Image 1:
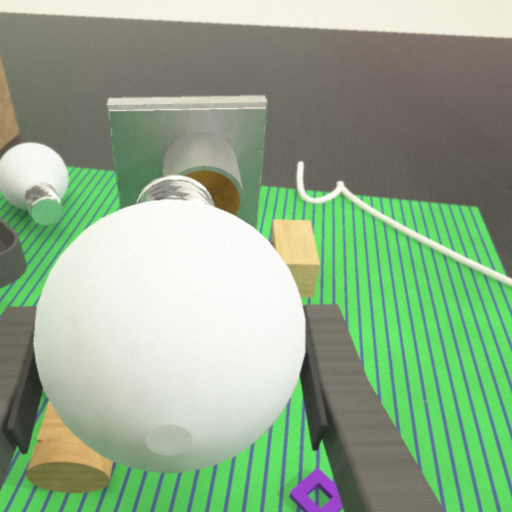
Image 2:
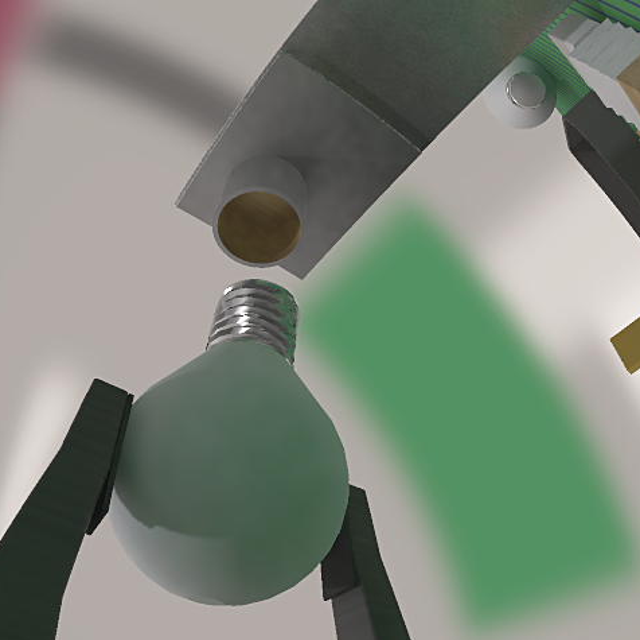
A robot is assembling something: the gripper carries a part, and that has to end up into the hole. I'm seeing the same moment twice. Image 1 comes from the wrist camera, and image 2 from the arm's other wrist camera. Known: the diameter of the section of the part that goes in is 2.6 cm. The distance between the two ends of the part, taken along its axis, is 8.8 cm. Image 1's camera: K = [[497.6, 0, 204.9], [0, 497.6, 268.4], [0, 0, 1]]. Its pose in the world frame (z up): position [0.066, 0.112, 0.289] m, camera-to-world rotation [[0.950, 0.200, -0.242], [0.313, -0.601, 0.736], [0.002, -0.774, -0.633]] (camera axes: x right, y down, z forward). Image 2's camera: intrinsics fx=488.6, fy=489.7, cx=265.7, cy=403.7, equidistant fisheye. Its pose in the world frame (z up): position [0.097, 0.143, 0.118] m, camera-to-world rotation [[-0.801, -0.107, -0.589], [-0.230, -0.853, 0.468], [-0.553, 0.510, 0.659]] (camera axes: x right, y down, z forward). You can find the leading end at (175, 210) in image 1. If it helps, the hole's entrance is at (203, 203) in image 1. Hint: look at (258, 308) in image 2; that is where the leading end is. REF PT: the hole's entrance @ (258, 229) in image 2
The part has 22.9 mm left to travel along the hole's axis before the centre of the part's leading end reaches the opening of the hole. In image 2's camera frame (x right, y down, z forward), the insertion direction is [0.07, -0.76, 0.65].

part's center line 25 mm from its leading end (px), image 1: (174, 250)
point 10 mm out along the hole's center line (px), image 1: (204, 218)
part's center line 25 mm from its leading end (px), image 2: (247, 370)
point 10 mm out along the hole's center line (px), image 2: (256, 244)
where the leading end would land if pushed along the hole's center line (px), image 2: (264, 267)
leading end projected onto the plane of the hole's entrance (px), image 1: (175, 175)
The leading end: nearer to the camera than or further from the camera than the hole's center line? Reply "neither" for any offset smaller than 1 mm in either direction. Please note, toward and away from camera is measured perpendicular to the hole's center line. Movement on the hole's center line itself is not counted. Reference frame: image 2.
further
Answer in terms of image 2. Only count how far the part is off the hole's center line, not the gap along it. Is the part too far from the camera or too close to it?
Too far from the camera, by 14.9 mm.
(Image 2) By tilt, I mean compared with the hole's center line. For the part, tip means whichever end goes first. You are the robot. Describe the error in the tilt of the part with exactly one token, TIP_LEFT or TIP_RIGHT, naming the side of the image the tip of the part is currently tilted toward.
TIP_RIGHT
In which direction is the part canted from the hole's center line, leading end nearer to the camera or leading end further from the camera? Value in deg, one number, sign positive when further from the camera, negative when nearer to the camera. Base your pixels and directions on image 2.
-5.8
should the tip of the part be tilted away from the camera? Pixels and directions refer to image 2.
yes
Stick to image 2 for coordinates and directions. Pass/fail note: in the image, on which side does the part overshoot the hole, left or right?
Right
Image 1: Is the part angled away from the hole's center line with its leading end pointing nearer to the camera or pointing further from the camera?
further
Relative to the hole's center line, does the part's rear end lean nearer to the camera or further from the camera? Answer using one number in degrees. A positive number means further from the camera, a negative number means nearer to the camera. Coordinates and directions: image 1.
-6.0
